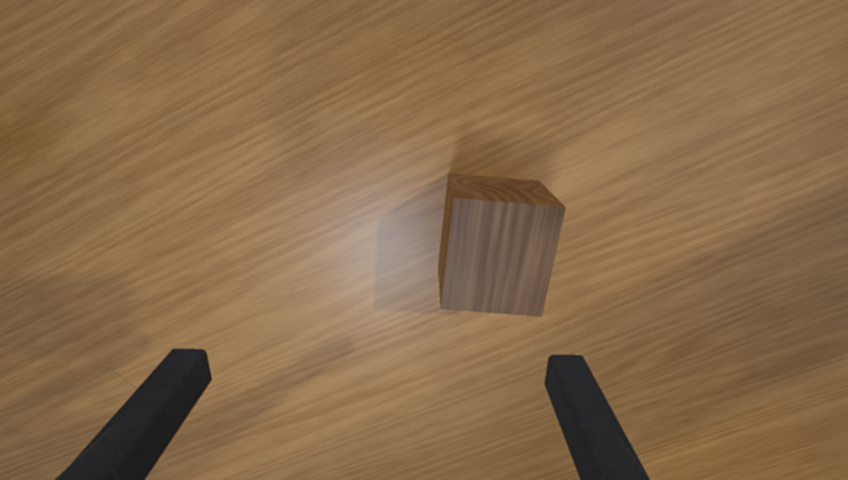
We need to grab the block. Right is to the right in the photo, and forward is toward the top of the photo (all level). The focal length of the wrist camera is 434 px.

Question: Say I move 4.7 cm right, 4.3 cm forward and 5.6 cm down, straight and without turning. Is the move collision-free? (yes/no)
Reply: yes
